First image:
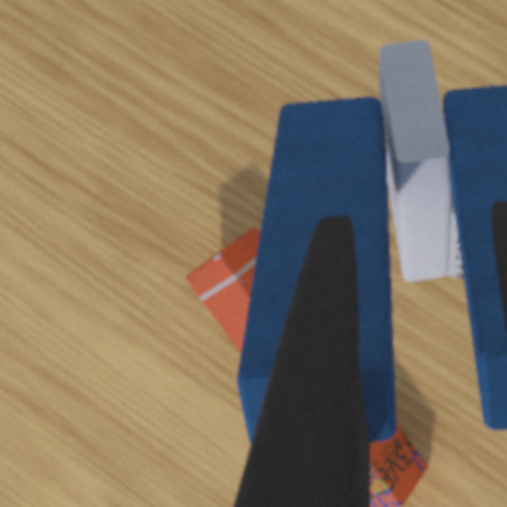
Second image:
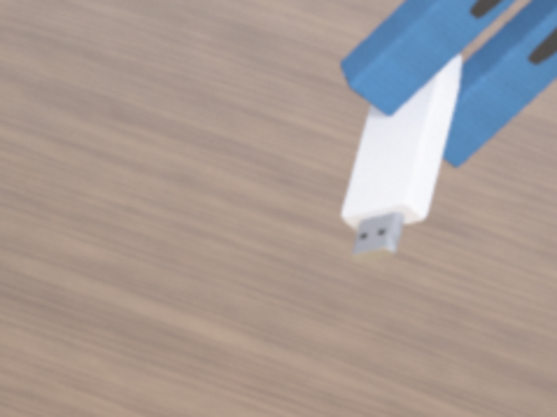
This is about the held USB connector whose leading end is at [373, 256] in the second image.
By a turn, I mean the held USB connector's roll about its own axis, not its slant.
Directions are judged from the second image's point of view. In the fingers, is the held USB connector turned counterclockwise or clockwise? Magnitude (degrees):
4 degrees clockwise

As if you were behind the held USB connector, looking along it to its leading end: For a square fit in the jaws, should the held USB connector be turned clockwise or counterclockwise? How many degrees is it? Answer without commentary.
4 degrees clockwise
